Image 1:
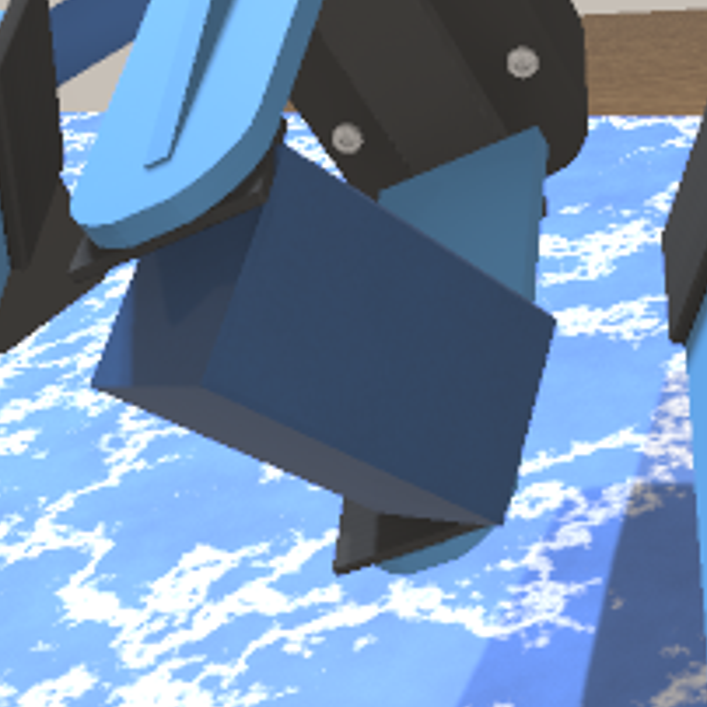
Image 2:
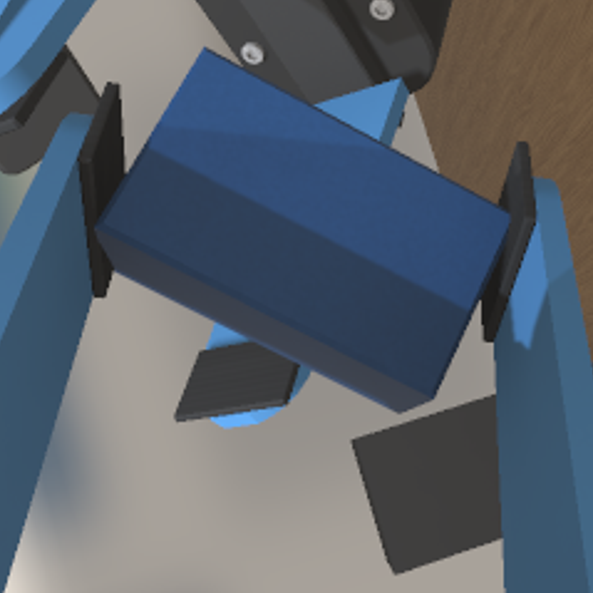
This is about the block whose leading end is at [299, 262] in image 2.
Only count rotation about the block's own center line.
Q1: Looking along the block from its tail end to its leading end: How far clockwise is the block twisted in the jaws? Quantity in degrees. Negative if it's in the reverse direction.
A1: 20
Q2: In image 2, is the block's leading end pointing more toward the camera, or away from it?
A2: away
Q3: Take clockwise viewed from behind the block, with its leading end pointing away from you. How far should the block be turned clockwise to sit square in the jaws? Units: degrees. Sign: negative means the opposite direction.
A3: -20
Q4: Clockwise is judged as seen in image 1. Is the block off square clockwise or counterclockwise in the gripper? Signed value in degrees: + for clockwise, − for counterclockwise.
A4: -20
